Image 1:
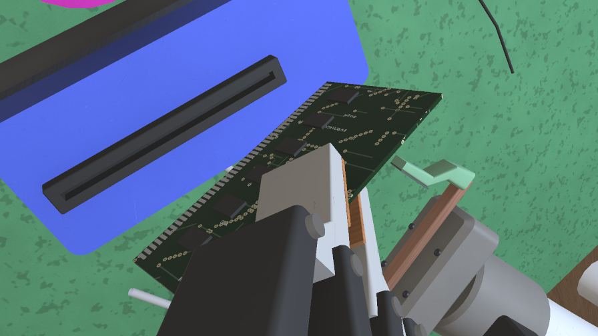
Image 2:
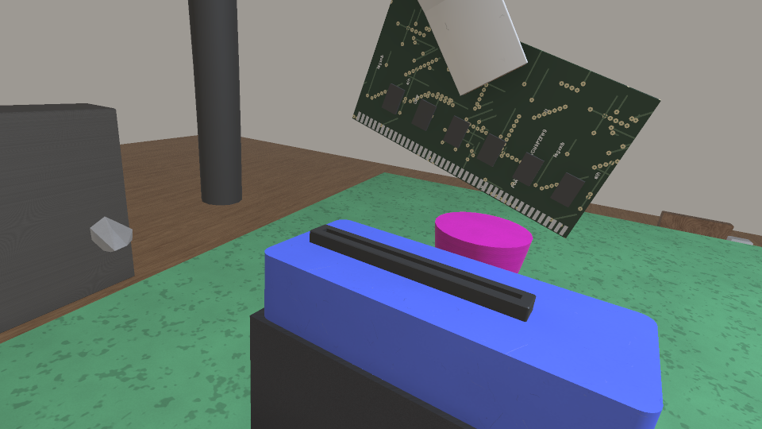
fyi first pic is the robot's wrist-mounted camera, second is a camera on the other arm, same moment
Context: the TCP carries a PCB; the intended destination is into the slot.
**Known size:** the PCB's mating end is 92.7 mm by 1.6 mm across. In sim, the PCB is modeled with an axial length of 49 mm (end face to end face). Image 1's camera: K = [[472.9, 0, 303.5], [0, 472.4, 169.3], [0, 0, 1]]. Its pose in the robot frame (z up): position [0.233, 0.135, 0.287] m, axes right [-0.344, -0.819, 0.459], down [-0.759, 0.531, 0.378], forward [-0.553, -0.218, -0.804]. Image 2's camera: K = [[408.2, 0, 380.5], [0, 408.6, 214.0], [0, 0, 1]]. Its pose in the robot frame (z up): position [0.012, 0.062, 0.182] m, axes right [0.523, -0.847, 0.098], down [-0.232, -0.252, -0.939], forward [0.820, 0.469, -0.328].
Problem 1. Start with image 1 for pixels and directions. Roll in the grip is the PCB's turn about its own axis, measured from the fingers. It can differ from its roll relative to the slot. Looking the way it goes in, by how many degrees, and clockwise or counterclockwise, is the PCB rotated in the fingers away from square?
It's rotated 12° clockwise away from square.

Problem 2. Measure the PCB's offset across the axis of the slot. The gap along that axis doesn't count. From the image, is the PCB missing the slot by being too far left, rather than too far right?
No

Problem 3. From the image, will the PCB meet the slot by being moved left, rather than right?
Yes

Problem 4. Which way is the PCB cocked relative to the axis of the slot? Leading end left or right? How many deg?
left, 16 deg

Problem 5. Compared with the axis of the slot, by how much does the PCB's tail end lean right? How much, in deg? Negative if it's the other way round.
16

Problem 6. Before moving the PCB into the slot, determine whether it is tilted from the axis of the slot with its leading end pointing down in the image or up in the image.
down

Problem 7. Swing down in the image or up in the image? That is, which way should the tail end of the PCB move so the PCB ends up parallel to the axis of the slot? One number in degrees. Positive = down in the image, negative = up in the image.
6

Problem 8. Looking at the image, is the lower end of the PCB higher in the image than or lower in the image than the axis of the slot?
higher

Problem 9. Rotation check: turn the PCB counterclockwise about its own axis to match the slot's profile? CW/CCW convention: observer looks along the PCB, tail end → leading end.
no

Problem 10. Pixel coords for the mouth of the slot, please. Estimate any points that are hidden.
(174, 132)

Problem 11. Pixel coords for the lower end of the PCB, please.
(242, 161)

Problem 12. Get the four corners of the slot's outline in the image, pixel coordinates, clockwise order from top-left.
(60, 193), (271, 71), (274, 78), (66, 200)

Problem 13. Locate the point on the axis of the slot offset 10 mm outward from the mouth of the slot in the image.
(180, 141)

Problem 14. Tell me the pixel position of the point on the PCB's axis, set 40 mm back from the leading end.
(328, 189)

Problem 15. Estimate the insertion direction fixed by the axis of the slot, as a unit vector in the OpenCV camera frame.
[-0.46, -0.38, 0.80]

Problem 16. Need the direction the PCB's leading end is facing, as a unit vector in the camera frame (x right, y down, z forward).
[-0.68, -0.21, 0.70]

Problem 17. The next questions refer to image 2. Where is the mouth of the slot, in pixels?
(410, 258)

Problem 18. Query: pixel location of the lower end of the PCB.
(449, 172)

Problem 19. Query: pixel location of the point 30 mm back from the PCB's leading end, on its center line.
(486, 95)

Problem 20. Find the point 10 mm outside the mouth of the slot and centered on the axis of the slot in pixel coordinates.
(413, 237)

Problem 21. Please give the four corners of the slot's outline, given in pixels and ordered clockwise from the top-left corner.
(322, 230), (327, 228), (521, 294), (519, 298)

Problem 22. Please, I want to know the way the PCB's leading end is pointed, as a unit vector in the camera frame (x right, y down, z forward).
[-0.34, 0.82, 0.46]

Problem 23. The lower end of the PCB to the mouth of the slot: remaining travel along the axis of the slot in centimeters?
4.14 cm

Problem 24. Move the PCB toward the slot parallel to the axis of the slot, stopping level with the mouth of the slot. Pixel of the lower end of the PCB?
(433, 271)

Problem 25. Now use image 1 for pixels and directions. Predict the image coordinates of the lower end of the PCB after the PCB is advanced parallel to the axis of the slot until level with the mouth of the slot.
(206, 124)

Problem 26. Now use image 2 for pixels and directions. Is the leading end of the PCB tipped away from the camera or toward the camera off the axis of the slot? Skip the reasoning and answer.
away

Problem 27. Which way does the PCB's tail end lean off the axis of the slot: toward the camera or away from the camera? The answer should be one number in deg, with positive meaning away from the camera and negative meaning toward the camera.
-7
